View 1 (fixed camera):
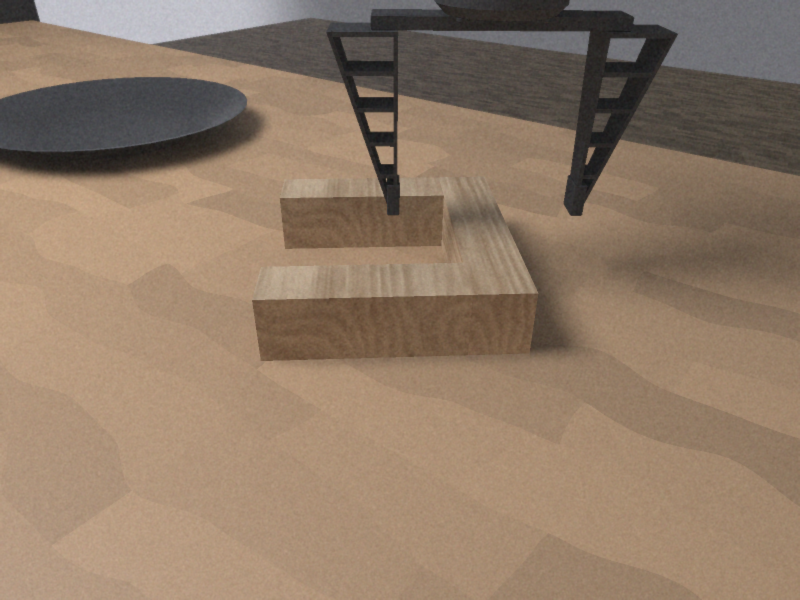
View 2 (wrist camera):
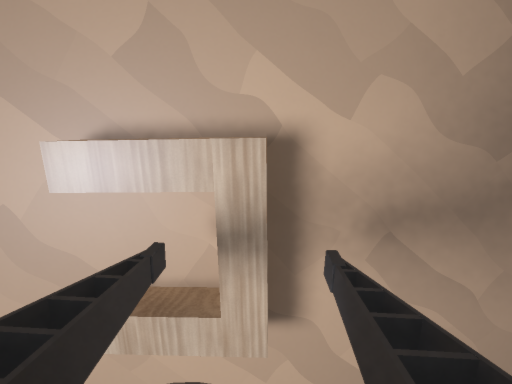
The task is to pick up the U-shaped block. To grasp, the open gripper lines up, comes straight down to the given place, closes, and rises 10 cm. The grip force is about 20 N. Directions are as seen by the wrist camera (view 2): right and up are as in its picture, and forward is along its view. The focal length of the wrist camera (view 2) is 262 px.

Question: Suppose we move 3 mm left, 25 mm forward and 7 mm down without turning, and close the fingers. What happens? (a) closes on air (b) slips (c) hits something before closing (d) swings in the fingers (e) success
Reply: e

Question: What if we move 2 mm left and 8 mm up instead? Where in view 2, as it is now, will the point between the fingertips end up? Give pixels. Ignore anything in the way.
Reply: (241, 244)

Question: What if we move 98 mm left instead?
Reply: (56, 258)

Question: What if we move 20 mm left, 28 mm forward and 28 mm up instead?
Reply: (213, 202)

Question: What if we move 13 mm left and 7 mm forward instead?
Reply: (220, 256)

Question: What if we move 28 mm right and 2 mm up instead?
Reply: (297, 255)

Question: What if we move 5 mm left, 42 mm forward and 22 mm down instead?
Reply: (240, 275)

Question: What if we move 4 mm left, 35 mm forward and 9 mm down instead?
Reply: (239, 259)
